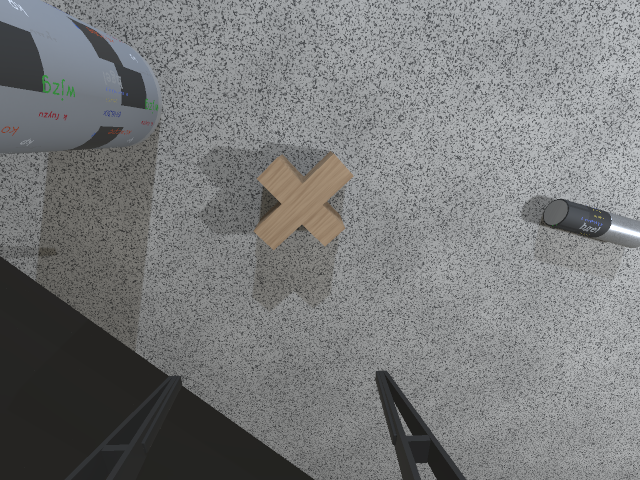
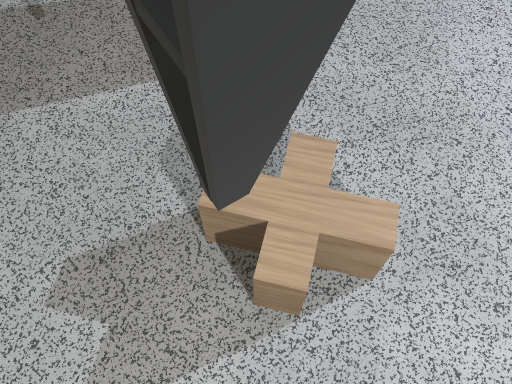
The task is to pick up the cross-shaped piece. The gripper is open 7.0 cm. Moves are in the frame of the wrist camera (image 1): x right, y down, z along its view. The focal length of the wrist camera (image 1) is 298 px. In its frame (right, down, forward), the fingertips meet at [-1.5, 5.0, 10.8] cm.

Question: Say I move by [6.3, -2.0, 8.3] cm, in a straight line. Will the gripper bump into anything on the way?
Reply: No.

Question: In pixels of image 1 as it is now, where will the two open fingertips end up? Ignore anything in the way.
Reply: [340, 287] and [448, 286]

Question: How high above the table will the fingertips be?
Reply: 5.1 cm
